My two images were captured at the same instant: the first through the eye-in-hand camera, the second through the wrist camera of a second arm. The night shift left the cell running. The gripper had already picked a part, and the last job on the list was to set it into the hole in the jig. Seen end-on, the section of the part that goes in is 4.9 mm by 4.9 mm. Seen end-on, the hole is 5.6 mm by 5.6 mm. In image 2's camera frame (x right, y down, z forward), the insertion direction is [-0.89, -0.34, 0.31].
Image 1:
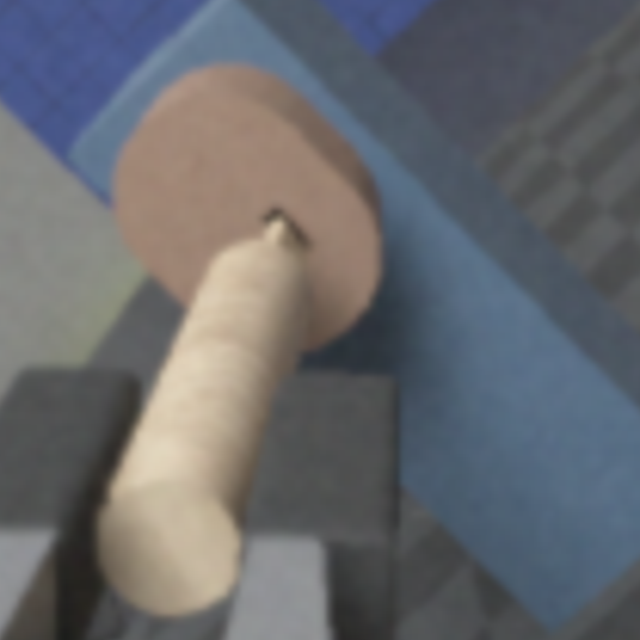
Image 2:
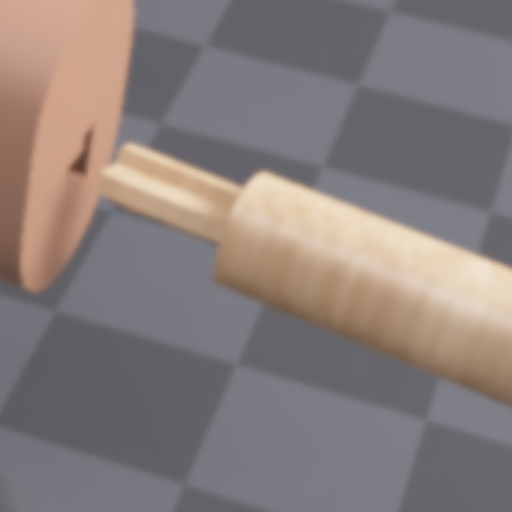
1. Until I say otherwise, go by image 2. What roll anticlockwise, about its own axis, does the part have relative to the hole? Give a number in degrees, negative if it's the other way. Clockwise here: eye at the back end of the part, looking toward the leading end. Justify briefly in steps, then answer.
Across its leading end, its midline runs from (101, 202) to (116, 148)
Matched to the hole, that would run from (104, 199) to (112, 151)
So it's rolled about 17° clockwise
Final answer: -17
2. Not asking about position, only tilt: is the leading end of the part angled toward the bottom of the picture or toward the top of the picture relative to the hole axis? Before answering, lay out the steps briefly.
Leading end at (108, 175)
30 mm back along its center line: (441, 310)
If it were straight, that would be at (451, 291)
The difference has a component of 21.6 px toward the bottom of the picture
At about 12.61 px/mm, that's 21.6 / 12.61 = 1.7 mm
Its back end leans asin(1.7 / 30) = 3° that way, so its leading end points toward the top of the picture
Final answer: Up
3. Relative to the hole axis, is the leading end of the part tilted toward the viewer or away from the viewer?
Away
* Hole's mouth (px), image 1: (276, 243)
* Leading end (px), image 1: (274, 250)
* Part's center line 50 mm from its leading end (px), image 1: (198, 463)
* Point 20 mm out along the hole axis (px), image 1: (261, 299)
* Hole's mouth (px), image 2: (77, 165)
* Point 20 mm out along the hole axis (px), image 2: (299, 240)
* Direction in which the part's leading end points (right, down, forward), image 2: [-0.85, -0.40, 0.35]
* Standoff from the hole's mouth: 2.9 mm
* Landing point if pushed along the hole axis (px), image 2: (78, 165)
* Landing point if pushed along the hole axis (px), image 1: (276, 242)
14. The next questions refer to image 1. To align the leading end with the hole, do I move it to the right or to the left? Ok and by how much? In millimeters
0.0 mm
